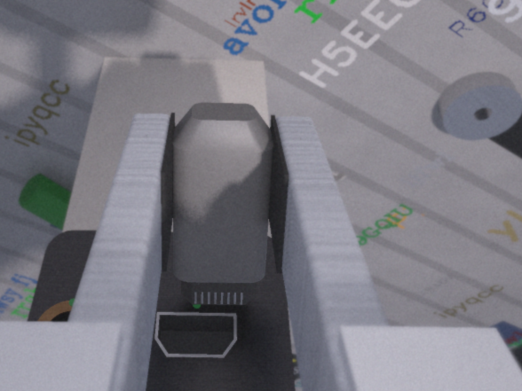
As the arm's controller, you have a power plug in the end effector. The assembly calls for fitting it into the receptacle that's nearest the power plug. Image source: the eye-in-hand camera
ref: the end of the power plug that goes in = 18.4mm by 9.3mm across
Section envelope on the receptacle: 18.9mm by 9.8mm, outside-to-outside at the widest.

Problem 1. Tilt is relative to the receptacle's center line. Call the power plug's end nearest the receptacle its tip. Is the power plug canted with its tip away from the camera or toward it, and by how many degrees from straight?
Tip toward the camera, 20°
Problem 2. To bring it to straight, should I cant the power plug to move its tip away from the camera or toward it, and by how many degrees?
Tip away from the camera, 20°
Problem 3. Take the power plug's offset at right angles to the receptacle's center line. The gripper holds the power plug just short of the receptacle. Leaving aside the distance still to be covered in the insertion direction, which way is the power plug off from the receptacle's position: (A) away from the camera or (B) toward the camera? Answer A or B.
A
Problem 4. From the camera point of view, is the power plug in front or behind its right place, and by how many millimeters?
Behind, 7.3 mm
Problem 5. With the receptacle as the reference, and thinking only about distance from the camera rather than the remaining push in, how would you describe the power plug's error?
Further from the camera than the target
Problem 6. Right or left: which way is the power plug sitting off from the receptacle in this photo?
right
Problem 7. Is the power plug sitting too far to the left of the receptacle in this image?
No
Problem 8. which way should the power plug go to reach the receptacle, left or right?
left
